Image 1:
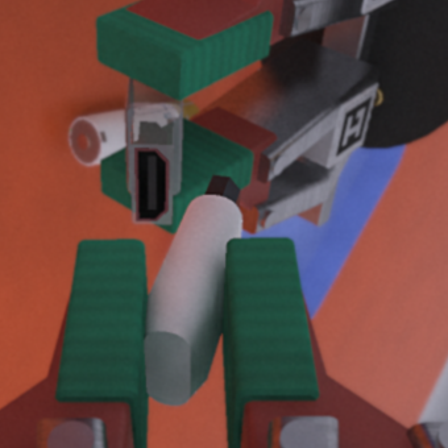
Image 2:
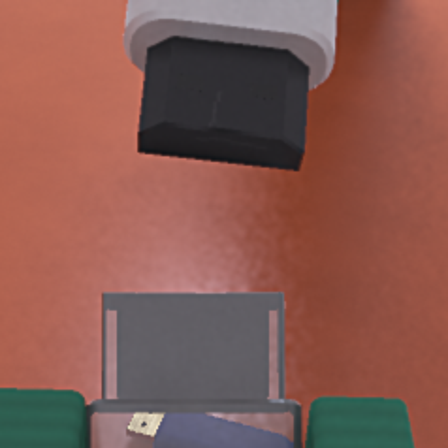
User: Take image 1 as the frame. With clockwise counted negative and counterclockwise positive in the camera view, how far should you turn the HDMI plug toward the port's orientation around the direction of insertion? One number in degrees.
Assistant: -2.1°
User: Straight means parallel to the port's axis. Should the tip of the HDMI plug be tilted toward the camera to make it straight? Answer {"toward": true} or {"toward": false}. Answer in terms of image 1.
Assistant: {"toward": true}
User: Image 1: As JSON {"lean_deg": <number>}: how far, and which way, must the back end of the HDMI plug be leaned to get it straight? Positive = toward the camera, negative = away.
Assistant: {"lean_deg": -5.8}
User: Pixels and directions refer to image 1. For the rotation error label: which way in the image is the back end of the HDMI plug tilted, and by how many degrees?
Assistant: Left, 13.7°
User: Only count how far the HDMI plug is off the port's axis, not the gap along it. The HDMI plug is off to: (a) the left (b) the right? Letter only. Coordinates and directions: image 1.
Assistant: b
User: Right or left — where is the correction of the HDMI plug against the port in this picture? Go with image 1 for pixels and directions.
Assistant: Left
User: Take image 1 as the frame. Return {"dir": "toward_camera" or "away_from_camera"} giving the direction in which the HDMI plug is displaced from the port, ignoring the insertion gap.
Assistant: {"dir": "toward_camera"}
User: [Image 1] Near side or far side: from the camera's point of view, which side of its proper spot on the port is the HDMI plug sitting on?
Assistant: Near side
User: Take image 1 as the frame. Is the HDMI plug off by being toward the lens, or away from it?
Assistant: Toward the lens, 2 mm.
